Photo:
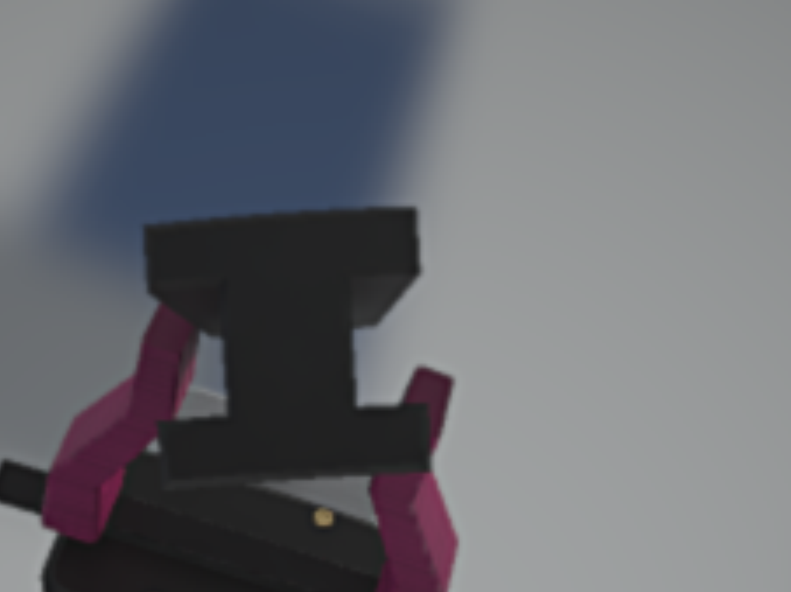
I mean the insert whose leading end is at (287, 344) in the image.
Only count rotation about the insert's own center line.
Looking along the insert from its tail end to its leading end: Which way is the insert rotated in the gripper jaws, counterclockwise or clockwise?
clockwise

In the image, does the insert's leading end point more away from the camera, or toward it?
toward
